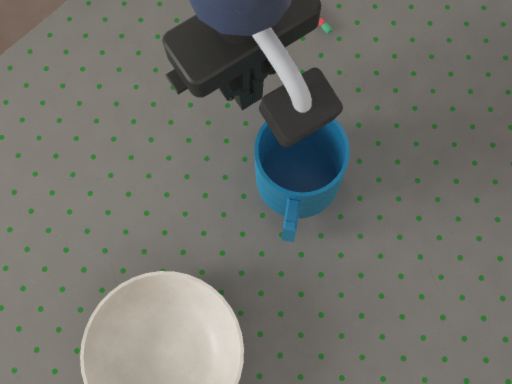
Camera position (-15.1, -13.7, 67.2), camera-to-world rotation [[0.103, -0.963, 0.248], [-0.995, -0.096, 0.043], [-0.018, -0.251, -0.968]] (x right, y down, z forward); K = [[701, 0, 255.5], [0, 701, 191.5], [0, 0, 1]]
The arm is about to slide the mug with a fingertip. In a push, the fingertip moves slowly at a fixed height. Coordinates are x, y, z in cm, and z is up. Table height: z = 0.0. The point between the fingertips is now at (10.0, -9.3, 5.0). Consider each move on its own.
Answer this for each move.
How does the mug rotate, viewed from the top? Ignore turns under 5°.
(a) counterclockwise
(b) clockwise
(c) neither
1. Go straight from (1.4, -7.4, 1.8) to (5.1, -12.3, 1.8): b
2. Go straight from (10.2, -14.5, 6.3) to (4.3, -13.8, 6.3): a
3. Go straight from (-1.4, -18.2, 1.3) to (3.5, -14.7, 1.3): c
